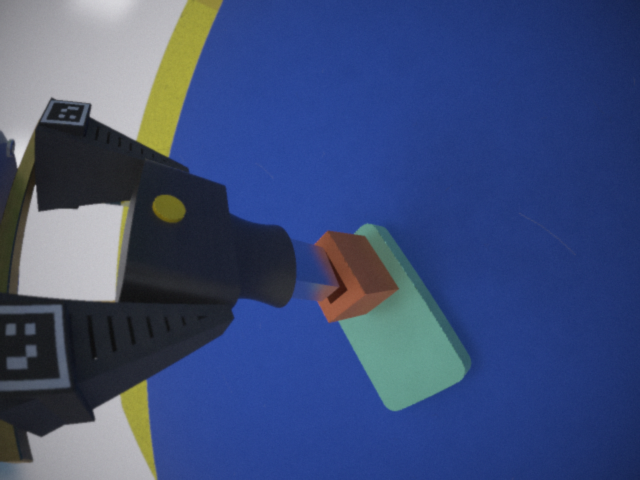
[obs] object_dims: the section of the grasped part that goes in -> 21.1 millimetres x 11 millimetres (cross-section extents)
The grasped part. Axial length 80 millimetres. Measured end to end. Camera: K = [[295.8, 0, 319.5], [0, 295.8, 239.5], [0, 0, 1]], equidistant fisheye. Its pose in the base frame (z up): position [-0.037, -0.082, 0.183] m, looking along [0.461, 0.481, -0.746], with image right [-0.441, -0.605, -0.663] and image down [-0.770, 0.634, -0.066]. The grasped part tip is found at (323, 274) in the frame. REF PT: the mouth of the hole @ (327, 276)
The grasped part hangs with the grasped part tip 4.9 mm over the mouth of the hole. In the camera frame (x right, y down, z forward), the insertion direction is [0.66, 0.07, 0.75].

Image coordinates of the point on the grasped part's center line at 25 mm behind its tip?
(275, 264)
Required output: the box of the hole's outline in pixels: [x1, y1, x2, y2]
[309, 249, 347, 304]
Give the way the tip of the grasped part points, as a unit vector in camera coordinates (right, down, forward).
[0.73, 0.22, 0.64]
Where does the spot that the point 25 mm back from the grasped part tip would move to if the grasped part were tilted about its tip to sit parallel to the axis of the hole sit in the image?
(279, 275)
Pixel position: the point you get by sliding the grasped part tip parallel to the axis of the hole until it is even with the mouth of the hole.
(331, 273)
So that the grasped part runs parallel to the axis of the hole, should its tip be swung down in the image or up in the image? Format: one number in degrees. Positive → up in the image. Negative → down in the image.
9
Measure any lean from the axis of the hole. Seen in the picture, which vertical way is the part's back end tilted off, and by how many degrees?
Up, 9°
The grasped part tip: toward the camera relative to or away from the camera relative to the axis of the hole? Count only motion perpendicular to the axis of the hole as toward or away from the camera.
Toward
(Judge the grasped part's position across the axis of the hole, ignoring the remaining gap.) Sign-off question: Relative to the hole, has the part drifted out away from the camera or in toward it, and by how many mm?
In toward the camera, 2 mm
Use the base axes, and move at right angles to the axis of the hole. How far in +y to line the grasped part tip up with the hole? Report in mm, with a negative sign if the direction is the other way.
2
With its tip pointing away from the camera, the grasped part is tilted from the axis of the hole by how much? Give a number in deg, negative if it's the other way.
-6
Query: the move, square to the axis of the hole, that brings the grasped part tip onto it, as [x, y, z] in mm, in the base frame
[0.0, 2.4, 0.0]
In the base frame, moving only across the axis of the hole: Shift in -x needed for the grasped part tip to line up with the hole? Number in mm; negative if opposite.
0
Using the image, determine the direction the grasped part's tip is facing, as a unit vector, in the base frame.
[-0.20, 0.00, -0.98]
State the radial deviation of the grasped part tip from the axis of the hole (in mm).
2
